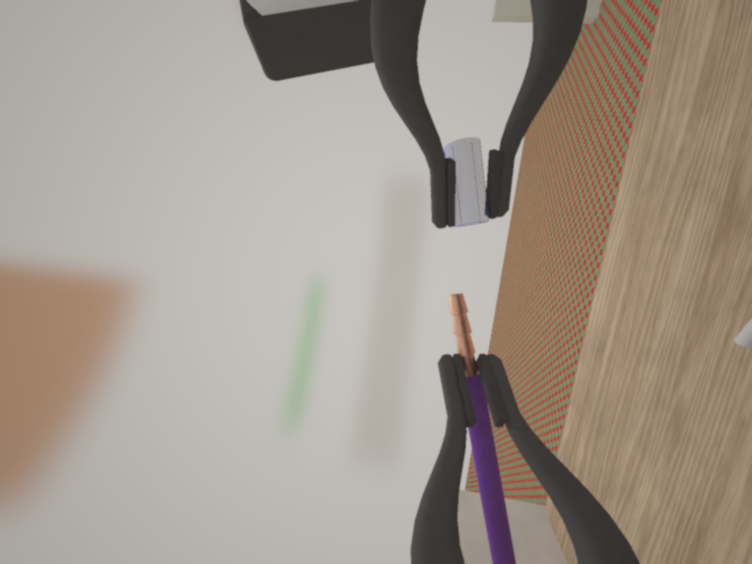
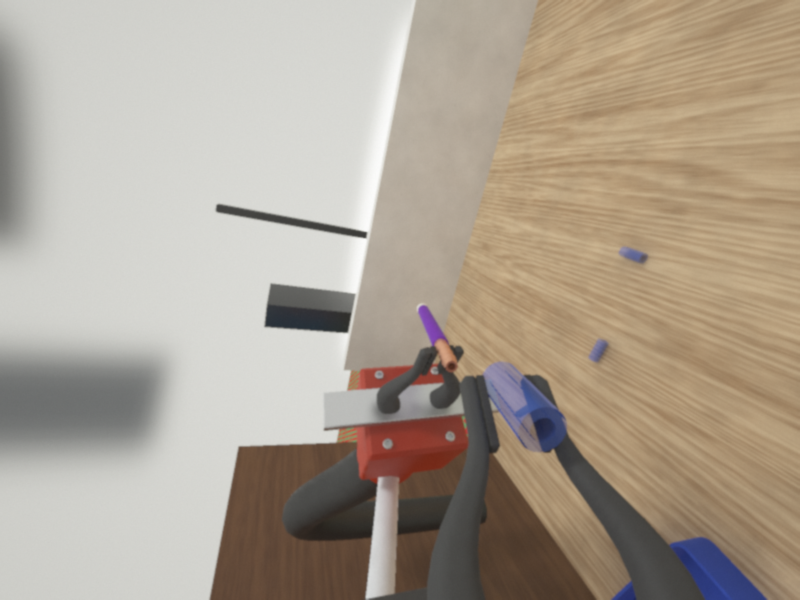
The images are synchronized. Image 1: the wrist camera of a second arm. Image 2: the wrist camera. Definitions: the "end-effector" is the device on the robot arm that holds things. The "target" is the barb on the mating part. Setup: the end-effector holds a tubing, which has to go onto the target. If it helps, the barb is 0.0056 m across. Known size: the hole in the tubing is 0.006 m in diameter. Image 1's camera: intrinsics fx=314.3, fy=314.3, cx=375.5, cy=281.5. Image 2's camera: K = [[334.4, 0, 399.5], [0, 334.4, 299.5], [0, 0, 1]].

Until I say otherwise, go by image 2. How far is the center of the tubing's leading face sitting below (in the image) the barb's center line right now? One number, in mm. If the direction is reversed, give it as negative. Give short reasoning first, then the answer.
Leading end at (499, 378), barb at (451, 366)
Gap along the axis ≈ 20.7 mm
Pushed straight on, it lands at (480, 355)
Its miss has a component of 11.1 px up in the image
Scale that way ≈ 2.7 px/mm
Offset = 11.1 / 2.7 = 4.1 mm
Answer: -4.1
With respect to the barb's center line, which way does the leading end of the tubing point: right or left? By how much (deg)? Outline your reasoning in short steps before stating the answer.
Leading end at (499, 378)
20 mm back along its center line: (531, 417)
If it were straight, that would be at (527, 413)
The difference has a component of 4.3 px right
At about 4.23 px/mm, that's 4.3 / 4.23 = 1.0 mm
Its back end leans asin(1.0 / 20) = 3° that way, so its leading end points left
Answer: Left, 3 deg
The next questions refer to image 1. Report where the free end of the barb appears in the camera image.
(455, 294)
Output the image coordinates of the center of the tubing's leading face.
(470, 224)
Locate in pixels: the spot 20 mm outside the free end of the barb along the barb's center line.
(444, 229)
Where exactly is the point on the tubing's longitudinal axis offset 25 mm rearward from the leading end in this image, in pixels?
(462, 144)
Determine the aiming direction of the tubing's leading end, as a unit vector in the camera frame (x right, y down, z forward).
[0.13, 0.99, 0.06]
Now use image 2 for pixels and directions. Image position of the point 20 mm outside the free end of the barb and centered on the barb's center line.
(464, 391)
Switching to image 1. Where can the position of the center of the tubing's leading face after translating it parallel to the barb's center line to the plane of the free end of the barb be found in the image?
(482, 287)
